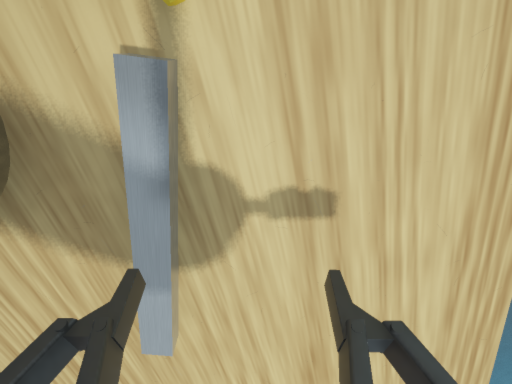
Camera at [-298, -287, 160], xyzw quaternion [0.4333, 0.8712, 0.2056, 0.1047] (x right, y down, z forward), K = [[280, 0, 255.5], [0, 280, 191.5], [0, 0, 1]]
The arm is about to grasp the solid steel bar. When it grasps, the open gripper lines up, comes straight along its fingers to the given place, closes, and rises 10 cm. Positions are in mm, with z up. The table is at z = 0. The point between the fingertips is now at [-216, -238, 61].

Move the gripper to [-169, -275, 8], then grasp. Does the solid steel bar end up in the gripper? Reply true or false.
true
